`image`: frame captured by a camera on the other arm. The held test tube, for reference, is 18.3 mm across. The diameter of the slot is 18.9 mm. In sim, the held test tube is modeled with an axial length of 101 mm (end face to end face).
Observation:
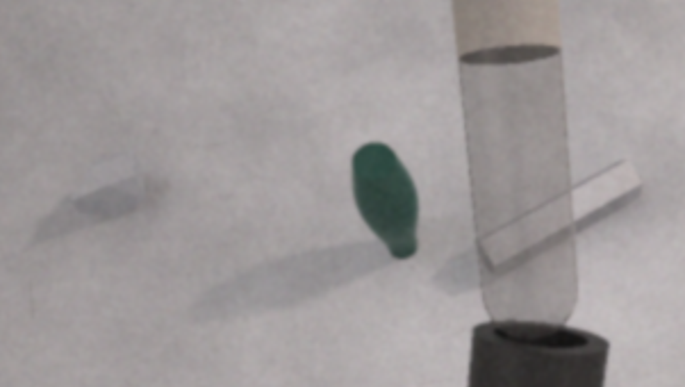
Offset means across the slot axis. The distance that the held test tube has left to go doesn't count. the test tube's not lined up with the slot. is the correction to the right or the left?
to the right
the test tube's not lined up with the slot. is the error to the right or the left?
to the left
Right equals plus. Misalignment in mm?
-1 mm
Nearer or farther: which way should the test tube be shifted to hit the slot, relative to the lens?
Farther
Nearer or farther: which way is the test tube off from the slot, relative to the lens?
Nearer
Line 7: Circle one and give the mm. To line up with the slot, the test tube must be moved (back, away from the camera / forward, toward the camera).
Back, away from the camera, 4 mm
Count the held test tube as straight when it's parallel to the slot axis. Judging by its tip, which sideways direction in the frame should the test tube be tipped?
Left
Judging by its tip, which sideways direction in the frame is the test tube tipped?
Right
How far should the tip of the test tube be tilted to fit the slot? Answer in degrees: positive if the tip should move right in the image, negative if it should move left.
-11°
